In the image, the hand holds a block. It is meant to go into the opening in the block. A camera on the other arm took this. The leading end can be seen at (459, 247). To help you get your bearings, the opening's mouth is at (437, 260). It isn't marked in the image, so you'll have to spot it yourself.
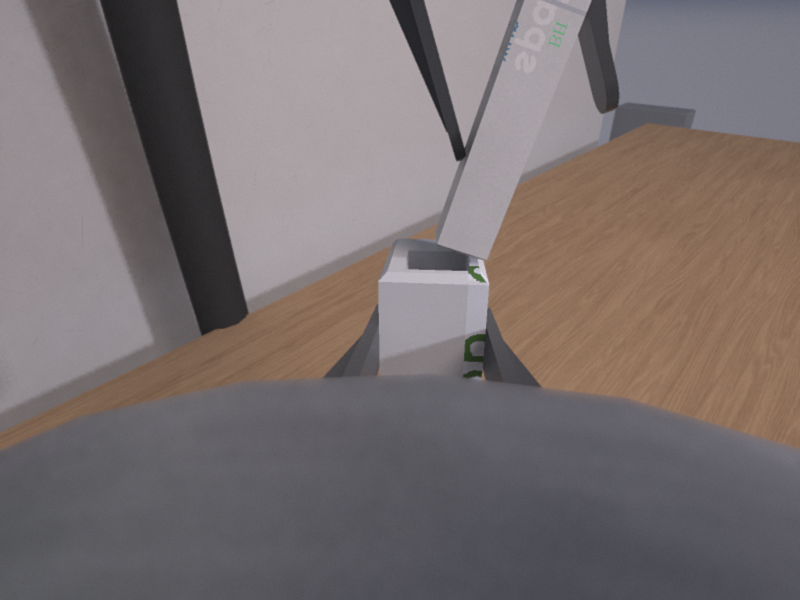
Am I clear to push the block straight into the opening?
No. Swing the block's rear end 17 deg left, pivoting on its leading end. Roll it 3 deg clockwise, as seen from its rear end. Shift the block 6 mm left and 3 mm to the near side. Then guide it straight in.

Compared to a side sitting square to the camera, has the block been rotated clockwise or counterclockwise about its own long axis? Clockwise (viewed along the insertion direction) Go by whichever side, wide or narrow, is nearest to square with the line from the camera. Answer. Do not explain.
counterclockwise

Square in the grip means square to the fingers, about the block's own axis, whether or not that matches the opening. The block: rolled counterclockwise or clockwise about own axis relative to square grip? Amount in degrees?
counterclockwise, 5 deg

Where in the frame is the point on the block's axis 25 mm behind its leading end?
(492, 158)

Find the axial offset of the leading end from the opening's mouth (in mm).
3 mm

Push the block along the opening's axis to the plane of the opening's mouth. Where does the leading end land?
(458, 258)

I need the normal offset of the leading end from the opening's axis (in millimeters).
6 mm
